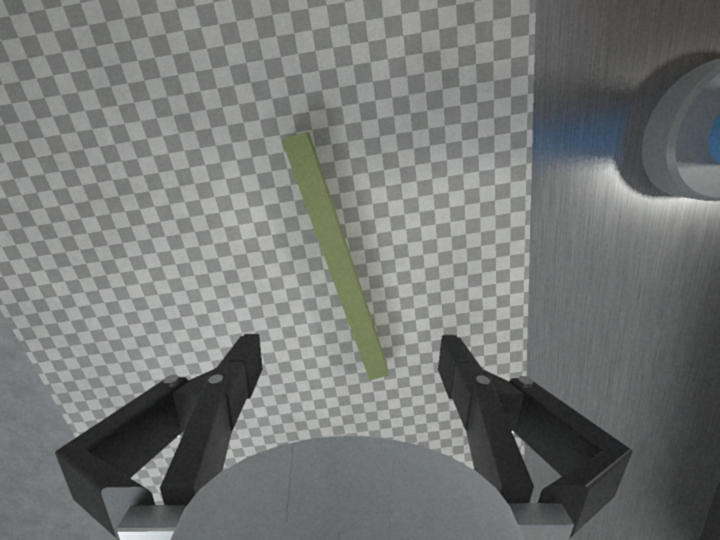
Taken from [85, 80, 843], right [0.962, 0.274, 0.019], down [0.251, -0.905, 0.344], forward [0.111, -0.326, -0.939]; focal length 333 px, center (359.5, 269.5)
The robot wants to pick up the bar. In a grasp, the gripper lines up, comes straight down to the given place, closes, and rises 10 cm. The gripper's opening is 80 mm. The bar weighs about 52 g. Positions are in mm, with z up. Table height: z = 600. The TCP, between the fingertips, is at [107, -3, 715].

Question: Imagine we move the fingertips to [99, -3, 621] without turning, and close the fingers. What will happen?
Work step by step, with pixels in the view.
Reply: Open fingertips: [284, 272] and [396, 273]
Their height above the table: 21 mm
Way in: clear.
Between the pads: nothing. They close 3 mm short of it.
Answer: The fingers miss it, and close on air.

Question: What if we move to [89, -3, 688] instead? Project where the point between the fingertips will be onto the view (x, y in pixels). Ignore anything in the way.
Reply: [319, 314]

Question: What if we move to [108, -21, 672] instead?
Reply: [346, 335]
